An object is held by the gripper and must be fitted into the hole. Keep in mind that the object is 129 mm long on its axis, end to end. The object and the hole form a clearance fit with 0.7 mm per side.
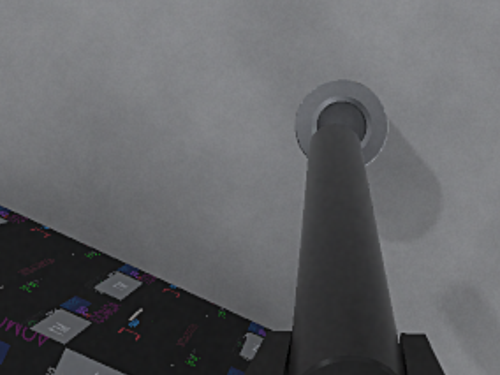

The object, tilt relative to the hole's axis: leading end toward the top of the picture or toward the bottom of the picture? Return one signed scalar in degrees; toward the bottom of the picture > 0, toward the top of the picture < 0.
-13
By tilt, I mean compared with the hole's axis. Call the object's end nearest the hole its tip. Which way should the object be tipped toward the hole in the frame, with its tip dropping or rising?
dropping
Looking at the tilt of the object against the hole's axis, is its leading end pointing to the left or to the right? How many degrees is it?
left, 1°
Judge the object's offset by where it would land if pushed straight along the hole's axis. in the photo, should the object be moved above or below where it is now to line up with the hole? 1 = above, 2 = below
1
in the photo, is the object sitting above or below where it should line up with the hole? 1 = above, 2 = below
2
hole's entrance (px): [341, 126]
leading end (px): [335, 149]
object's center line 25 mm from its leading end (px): [336, 173]
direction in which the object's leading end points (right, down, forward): [-0.07, -0.27, 0.96]
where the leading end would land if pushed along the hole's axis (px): [335, 147]
